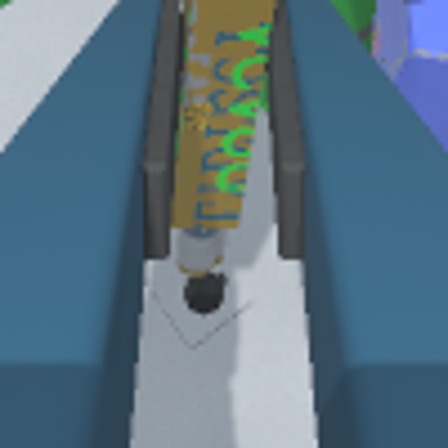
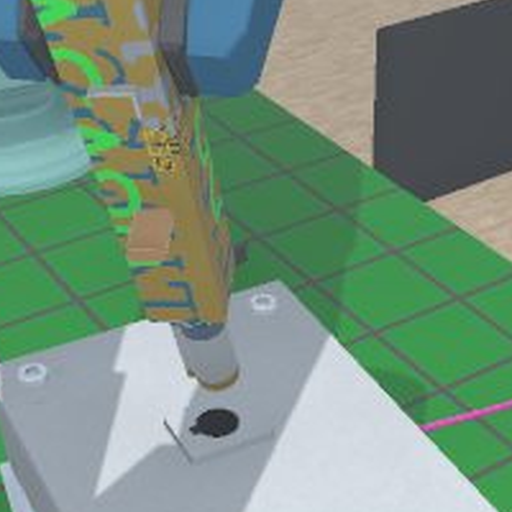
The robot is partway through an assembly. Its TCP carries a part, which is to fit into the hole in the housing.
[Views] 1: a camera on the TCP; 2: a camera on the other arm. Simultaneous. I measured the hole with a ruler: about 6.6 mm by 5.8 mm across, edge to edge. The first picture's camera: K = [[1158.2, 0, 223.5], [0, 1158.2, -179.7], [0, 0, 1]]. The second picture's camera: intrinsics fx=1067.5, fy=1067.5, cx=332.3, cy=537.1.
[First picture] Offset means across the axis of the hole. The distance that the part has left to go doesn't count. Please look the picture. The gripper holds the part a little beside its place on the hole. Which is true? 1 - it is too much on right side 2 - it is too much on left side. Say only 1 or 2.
2
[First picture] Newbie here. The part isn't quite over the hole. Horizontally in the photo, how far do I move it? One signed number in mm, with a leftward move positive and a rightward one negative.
-1 mm
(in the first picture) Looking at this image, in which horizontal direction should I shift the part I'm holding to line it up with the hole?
To the right.
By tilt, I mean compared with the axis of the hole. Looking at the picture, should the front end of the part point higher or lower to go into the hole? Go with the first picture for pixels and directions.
higher
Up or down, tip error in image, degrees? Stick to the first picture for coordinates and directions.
Down 16.9°
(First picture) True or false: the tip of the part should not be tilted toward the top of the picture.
False
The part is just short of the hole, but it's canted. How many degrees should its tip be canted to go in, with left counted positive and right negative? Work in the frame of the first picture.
-3.2°
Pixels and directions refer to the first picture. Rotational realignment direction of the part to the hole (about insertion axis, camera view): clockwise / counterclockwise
counterclockwise
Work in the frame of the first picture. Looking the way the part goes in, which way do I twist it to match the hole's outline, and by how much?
Counterclockwise, 34.0°
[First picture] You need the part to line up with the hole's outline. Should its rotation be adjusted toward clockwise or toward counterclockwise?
It should be adjusted toward counterclockwise.
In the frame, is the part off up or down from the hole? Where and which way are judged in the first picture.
up
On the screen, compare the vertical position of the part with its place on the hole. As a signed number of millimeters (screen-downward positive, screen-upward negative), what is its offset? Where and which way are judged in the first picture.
-2 mm
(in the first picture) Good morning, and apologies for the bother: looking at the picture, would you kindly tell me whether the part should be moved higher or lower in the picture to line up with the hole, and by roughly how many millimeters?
Lower, by 2 mm
